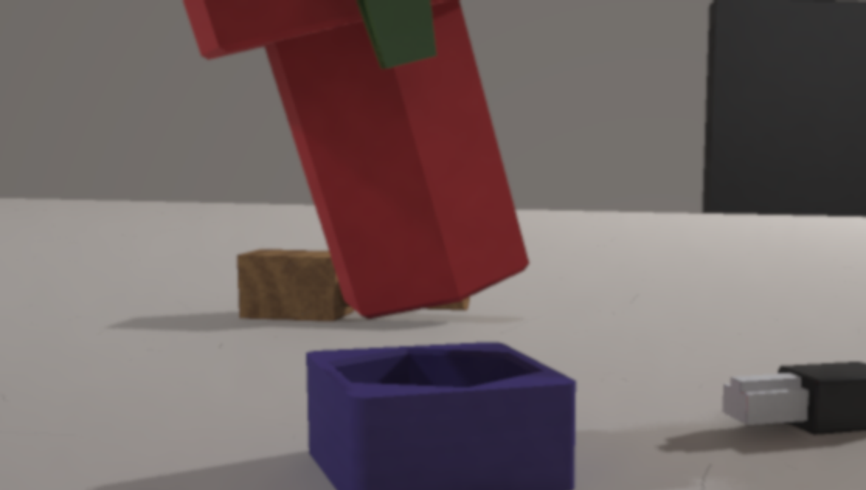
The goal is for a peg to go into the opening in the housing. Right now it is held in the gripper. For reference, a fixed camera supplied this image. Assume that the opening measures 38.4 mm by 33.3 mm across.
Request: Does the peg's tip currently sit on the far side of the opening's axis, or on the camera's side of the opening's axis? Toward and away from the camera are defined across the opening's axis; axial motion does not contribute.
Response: far side

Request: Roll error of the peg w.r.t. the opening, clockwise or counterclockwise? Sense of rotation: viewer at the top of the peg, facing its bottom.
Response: clockwise

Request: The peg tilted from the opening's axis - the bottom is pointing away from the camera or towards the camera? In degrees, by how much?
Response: away, 4°

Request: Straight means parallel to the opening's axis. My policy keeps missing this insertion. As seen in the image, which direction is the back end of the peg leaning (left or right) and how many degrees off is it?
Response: Left, 15 degrees

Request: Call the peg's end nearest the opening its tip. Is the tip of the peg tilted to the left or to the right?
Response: The tip is tilted to the right.

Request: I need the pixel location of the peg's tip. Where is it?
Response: (437, 288)

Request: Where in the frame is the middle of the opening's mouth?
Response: (435, 366)

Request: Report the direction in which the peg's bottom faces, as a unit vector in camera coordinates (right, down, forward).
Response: [0.22, 0.93, 0.30]

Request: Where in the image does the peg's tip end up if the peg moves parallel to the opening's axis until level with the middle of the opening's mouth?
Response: (438, 360)

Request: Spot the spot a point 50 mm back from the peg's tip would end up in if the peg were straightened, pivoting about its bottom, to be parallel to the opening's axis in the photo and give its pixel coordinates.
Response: (435, 11)

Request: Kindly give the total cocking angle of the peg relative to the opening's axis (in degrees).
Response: 16°
